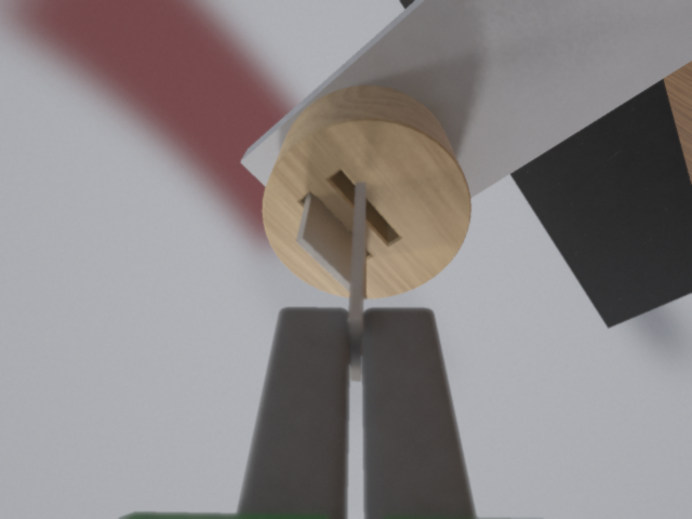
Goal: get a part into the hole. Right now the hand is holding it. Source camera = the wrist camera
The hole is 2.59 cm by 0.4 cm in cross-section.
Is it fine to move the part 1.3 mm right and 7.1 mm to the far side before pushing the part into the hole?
No. Swing the part's tail end 15° to the near side, pivoting on its leading end. Turn it 39° counterclockwise, as seen from its tail end. Then make that move, and slide it straight in.
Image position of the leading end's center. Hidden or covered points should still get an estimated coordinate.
[360, 223]
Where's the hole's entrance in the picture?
[366, 209]
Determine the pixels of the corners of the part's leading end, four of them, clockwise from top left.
[355, 181], [366, 181], [364, 256], [356, 256]
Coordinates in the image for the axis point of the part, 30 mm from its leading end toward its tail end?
[355, 344]
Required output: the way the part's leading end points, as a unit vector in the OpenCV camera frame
[0.05, -0.78, 0.62]
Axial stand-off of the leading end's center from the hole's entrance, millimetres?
18.5 mm
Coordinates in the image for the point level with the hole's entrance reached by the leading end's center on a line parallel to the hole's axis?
[360, 185]
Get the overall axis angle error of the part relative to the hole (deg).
15°
